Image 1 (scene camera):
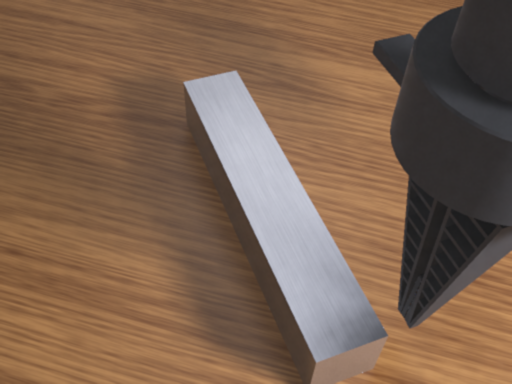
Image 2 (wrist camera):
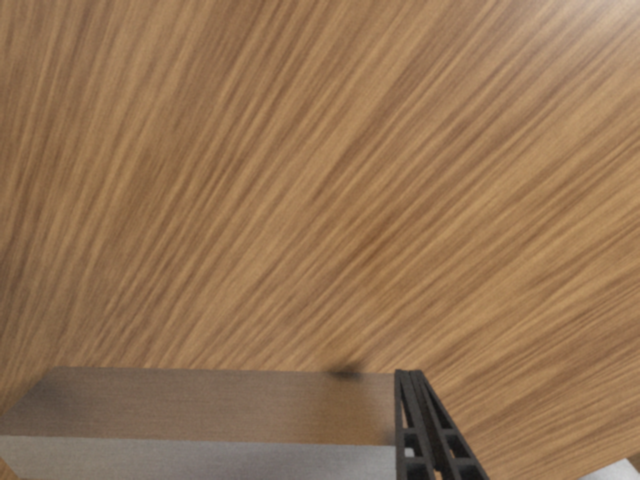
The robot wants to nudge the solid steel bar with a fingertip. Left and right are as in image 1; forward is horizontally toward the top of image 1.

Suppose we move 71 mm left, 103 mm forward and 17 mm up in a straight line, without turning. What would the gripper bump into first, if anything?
The solid steel bar
